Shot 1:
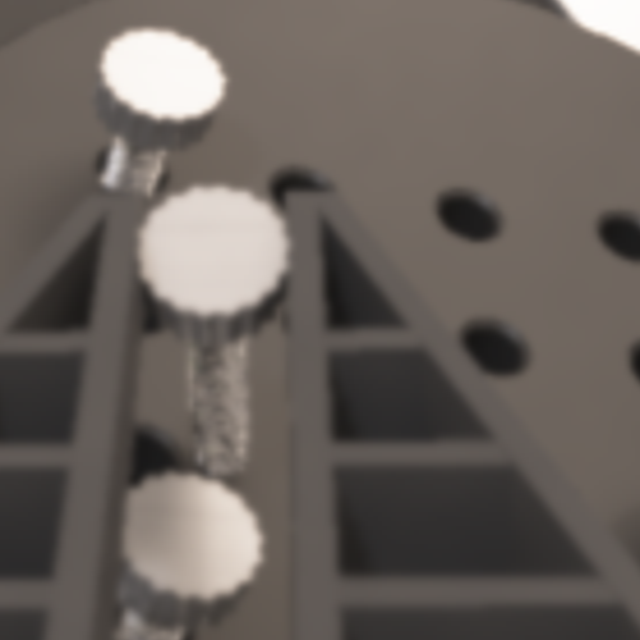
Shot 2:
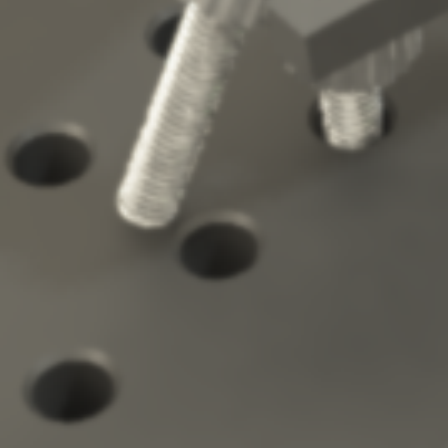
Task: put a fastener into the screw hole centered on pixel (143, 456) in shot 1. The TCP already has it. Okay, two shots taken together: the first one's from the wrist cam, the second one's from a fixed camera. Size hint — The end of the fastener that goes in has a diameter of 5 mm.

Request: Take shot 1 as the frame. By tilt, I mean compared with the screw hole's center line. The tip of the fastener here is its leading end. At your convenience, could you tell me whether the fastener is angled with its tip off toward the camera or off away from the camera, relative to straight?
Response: Away
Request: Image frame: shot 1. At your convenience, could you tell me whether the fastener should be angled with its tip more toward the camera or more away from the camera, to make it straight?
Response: Toward
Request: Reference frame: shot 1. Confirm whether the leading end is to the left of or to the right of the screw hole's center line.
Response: right
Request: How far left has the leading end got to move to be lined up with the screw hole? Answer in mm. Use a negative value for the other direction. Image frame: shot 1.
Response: 7
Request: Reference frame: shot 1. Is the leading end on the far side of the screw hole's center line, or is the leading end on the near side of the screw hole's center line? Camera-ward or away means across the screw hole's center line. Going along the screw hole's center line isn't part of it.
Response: far side
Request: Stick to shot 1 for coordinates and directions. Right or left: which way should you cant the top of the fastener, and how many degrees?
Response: Right, 12 degrees
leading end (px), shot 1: [222, 454]
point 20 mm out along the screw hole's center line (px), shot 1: [196, 312]
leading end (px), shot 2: [146, 205]
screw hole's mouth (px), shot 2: [218, 245]
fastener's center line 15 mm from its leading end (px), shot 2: [191, 88]
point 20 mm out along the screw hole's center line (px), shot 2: [201, 74]
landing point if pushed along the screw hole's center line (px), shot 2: [147, 212]
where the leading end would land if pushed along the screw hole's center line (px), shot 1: [220, 459]
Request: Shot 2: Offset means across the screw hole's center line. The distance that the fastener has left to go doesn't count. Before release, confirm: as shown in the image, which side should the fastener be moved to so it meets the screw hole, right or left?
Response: Right
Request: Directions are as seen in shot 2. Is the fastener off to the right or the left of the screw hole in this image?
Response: The left
